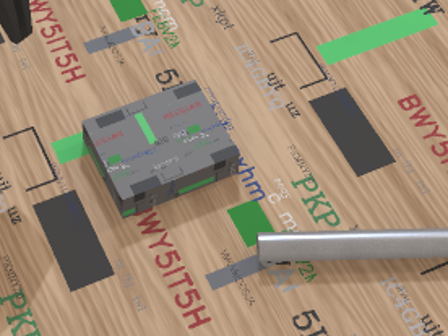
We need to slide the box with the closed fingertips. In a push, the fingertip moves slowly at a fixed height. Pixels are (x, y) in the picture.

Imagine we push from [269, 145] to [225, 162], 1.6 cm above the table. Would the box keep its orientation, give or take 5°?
No
